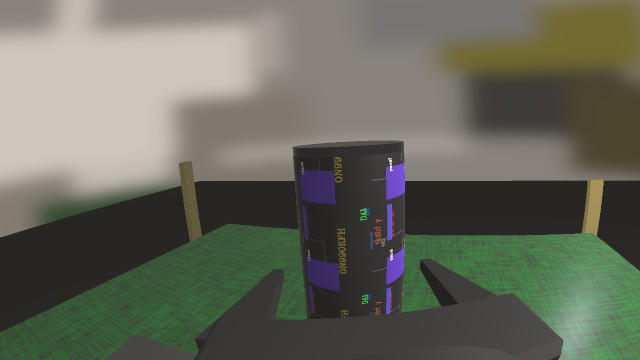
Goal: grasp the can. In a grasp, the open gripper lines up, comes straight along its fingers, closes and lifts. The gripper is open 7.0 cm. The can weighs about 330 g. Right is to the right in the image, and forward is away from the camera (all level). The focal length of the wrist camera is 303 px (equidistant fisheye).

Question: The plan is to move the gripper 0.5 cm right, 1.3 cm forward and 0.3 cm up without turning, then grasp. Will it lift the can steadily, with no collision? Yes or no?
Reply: No

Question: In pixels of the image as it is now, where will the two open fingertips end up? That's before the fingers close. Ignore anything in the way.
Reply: (295, 256) and (421, 247)

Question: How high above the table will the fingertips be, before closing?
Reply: 6.4 cm

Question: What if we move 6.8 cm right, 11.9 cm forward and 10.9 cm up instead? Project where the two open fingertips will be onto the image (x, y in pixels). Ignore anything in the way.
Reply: (370, 83) and (445, 82)

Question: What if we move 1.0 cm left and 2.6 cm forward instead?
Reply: (272, 254) and (391, 247)

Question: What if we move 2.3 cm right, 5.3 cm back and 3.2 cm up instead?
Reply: (329, 254) and (526, 232)

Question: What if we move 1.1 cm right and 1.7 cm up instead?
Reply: (303, 241) and (442, 230)

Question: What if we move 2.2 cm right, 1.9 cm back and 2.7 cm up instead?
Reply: (323, 233) and (478, 220)

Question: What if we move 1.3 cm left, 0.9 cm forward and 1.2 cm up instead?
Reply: (259, 246) and (392, 239)

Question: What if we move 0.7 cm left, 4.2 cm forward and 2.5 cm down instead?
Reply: (284, 279) and (389, 273)

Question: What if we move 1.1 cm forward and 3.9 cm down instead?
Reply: (293, 322) and (410, 314)
